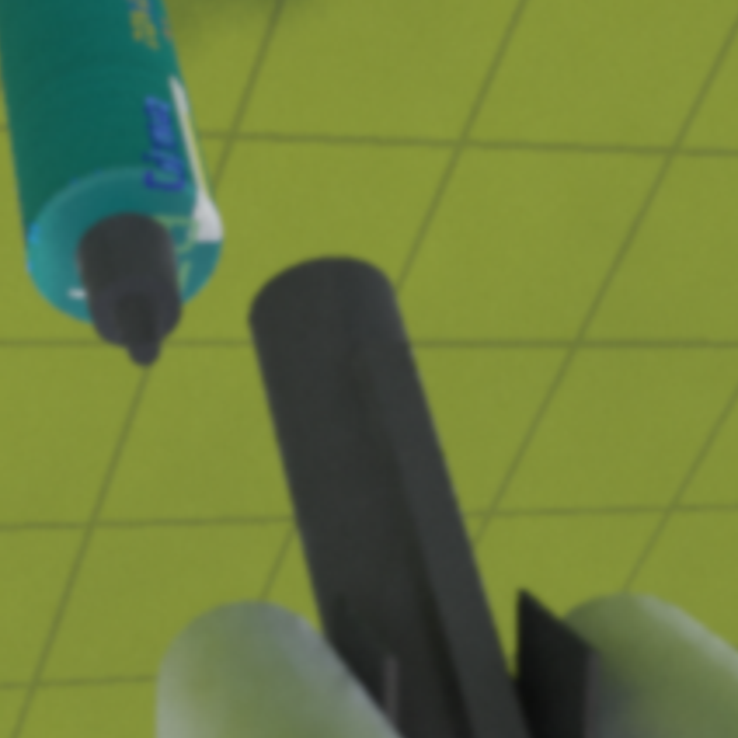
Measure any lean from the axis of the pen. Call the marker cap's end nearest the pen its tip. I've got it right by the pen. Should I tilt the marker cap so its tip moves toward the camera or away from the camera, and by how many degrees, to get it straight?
Tip away from the camera, 7°

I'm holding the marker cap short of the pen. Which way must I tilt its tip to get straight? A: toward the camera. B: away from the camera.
B

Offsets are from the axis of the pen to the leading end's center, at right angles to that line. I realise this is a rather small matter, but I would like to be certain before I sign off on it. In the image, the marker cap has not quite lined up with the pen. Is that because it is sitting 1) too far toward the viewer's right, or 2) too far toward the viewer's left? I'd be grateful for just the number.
1

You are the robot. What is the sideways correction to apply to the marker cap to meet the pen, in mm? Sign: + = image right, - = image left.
-13.9 mm

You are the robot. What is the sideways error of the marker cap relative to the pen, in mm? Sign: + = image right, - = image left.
+13.9 mm

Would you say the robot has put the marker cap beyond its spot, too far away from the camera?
No

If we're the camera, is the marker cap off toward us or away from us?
toward us
